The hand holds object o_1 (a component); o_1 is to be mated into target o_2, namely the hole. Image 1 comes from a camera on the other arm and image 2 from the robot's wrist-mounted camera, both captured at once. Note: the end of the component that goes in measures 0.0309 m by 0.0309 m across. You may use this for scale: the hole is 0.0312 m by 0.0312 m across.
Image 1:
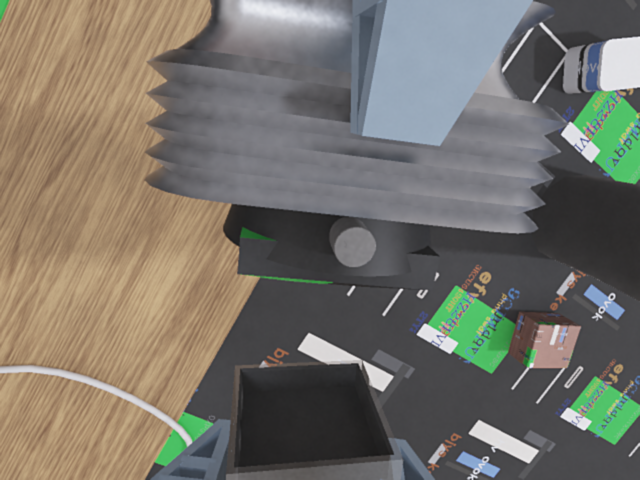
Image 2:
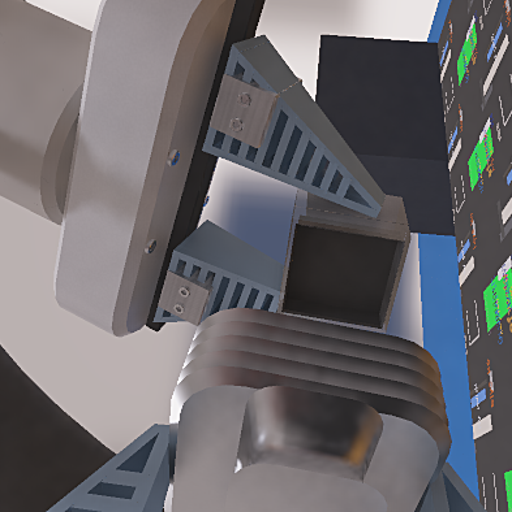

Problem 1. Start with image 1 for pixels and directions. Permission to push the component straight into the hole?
Not yet. Swing the component's tail end 5 deg left, pivoting on its tip. Move the component 2.0 mm left and 7.6 mm farther from the camera. Then guide it straight in.
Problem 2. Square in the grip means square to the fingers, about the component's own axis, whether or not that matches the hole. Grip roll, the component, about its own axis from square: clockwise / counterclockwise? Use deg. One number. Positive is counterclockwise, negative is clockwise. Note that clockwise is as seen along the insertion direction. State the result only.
-6
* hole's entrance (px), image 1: [307, 405]
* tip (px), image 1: [322, 270]
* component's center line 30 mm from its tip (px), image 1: [346, 109]
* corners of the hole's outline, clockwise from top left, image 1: [242, 369], [356, 364], [390, 452], [237, 464]
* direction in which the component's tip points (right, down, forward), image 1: [-0.14, 0.95, 0.29]
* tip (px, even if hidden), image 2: [307, 360]
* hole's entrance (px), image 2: [340, 278]
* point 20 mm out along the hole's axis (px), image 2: [340, 318]
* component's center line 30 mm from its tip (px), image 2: [295, 474]
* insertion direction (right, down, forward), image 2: [0.09, -0.42, 0.90]
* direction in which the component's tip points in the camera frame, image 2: [0.10, -0.50, 0.86]
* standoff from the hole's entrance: 37.7 mm
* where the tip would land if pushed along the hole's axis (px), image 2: [315, 276]
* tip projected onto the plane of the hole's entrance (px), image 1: [314, 429]
